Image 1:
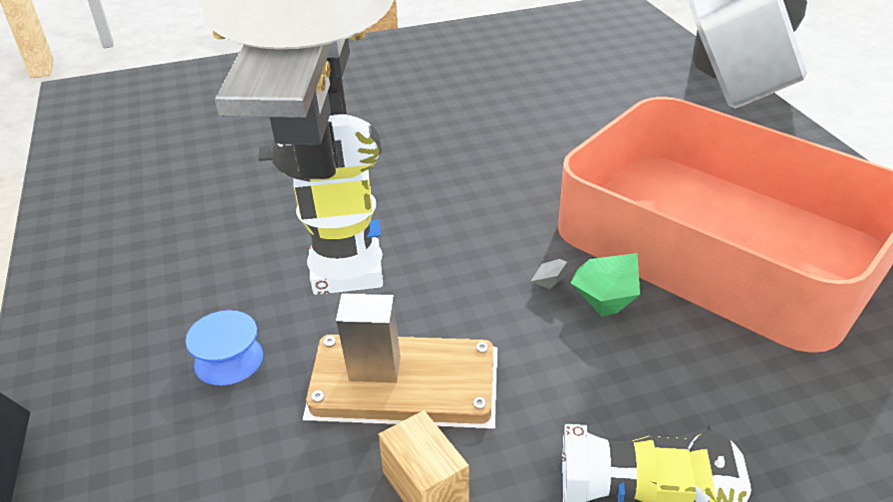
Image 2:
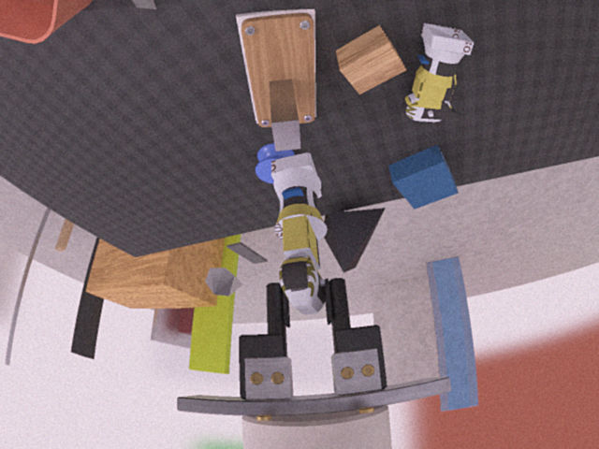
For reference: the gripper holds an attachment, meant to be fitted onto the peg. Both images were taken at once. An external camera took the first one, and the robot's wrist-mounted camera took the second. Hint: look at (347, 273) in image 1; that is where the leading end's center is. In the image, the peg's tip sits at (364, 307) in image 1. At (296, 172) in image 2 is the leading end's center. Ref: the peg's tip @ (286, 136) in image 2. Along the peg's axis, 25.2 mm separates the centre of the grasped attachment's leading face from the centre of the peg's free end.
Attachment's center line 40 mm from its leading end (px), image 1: (334, 197)
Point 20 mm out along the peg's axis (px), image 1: (359, 276)
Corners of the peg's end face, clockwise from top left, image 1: (341, 293), (393, 295), (388, 322), (336, 320)
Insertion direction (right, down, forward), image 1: [0.03, 0.69, 0.72]
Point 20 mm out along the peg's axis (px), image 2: (289, 161)
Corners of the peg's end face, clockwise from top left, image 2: (271, 123), (298, 120), (300, 148), (275, 151)
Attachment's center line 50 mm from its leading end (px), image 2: (303, 259)
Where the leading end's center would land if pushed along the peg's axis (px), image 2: (292, 140)
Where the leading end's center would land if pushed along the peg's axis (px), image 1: (354, 313)
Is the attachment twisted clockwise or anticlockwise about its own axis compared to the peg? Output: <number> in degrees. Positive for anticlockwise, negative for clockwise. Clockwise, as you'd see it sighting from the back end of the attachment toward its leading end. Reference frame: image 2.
12
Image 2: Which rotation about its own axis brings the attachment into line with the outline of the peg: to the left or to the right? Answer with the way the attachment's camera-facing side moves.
Right
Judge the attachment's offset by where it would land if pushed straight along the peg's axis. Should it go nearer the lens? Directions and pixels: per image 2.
Yes
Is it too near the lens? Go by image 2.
No
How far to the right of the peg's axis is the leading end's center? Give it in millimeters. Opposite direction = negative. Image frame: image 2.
3.1
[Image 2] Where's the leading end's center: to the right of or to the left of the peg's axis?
Right
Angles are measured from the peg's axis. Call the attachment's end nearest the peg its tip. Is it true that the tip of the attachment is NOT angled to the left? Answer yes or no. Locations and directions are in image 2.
yes
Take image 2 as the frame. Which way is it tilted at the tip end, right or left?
right
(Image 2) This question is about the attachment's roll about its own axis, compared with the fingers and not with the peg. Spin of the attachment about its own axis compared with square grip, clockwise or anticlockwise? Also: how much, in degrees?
Anticlockwise, 12°
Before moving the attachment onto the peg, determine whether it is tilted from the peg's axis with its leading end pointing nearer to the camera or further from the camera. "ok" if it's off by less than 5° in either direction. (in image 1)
ok
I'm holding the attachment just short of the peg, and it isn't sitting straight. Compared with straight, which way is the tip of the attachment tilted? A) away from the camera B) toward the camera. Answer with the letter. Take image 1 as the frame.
B
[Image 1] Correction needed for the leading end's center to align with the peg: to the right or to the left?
Right
